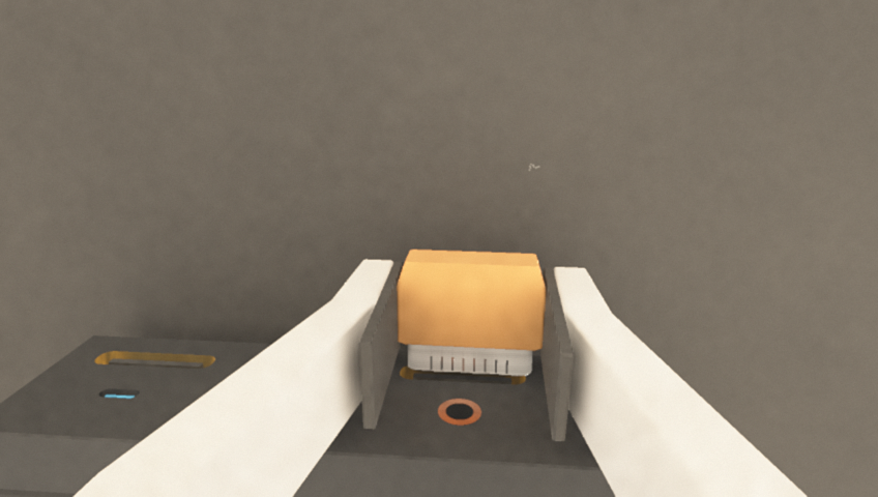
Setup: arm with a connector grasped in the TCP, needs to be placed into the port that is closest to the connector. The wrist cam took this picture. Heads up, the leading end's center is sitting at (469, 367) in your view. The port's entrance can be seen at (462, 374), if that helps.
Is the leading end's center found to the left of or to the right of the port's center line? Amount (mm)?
2 mm right
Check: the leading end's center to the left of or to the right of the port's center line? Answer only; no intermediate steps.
right
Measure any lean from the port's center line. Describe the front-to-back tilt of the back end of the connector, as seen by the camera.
Leaning away from the camera
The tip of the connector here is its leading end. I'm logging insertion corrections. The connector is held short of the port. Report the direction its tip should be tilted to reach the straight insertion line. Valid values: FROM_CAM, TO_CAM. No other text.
FROM_CAM
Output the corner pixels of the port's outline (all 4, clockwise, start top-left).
(402, 364), (524, 370), (525, 385), (398, 378)
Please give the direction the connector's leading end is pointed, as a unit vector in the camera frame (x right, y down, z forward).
[-0.01, 0.95, 0.31]
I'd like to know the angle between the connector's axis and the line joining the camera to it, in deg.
60.3
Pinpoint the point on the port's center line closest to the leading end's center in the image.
(462, 368)
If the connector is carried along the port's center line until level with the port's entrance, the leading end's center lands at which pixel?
(468, 373)
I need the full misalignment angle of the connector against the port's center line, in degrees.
1.5
